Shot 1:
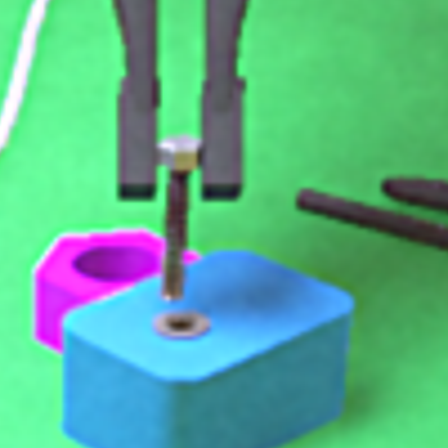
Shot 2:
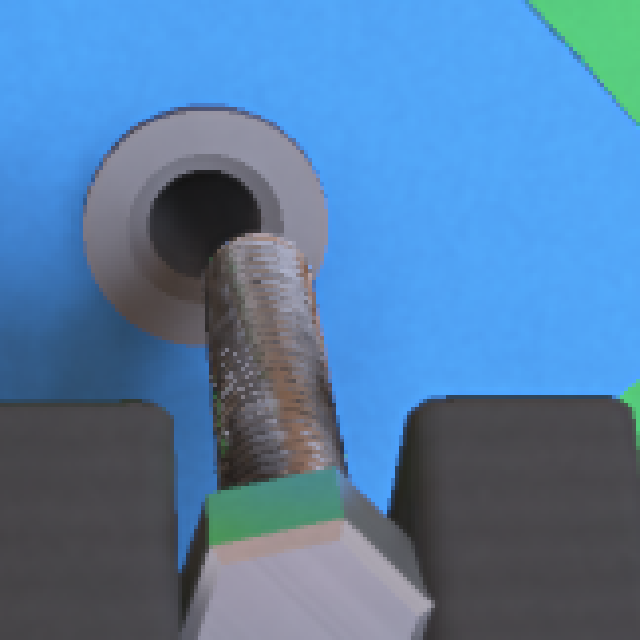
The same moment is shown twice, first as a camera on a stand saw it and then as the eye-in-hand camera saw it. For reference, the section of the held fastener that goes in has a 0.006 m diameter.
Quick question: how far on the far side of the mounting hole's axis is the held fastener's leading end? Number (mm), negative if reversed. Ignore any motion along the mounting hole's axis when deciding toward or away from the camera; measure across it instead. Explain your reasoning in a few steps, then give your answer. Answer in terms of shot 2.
Shot 2: tip at [257, 282], mounting hole at [205, 229]
Shot 1: tip at [171, 297], mounting hole at [181, 323]
Let g be the gap along the axis, d the offset away from shot 2's camera, and s the offset to the right in shot 2
s ≈ 2.2 mm
In shot 2 it looks 3.2 mm out along the axis: 0.27 g + 0.96 d - 0.03 s = 3.2
In shot 1 it looks 6.0 mm out along the axis: 0.89 g + 0.45 d - 0.11 s = 6.0
Solving: g = 6.2 mm, d = 1.7 mm
=> +1.7
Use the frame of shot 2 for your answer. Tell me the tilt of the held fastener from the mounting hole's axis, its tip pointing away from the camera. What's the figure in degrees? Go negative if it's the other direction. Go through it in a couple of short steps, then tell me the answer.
If it were straight, the held fastener would be seen about 17° from end-on
It's seen about 22° from end-on
Its rear end leans 22 - 17 = 5° away from the camera, so its tip points toward the camera
=> -5
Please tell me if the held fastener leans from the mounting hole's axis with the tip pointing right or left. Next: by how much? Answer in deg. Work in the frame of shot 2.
2 deg right
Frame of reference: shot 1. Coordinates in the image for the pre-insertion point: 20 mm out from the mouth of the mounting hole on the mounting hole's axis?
[185, 247]
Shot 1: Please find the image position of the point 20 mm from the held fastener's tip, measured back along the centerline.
[176, 217]
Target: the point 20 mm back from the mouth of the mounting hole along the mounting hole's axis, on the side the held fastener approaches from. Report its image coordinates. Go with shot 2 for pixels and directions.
[224, 341]
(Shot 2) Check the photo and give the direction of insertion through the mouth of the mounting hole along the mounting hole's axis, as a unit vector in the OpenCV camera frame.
[-0.01, -0.32, 0.95]
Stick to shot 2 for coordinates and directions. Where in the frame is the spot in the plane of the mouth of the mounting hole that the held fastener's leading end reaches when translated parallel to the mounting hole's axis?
[250, 250]
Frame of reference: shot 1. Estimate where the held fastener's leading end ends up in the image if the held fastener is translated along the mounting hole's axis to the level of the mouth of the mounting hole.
[170, 320]
